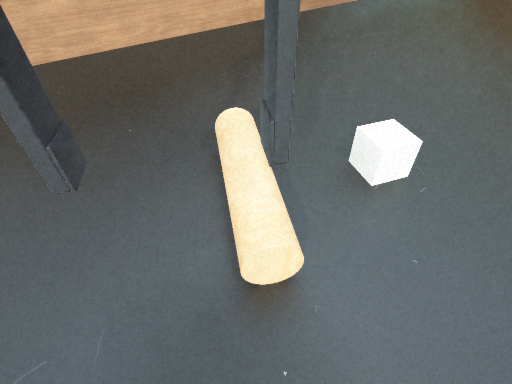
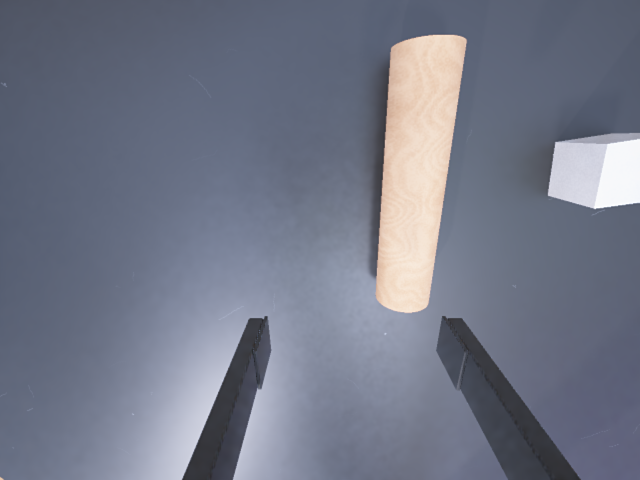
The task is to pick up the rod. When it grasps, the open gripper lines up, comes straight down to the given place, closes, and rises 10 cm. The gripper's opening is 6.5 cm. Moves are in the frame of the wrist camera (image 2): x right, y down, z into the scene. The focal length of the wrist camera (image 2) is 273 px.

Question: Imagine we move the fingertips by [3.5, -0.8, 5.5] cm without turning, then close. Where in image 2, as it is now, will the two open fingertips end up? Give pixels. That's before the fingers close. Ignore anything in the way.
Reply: [346, 288] and [457, 287]

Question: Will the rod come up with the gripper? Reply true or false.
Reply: true
